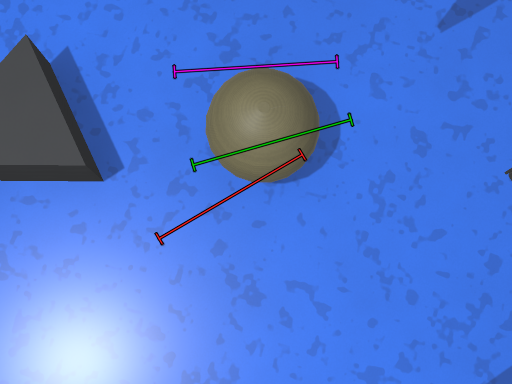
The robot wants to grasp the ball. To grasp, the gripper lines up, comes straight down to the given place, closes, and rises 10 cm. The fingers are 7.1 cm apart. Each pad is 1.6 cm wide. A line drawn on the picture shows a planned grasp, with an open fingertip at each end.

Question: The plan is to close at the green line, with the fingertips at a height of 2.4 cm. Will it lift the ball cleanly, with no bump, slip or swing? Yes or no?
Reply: Yes
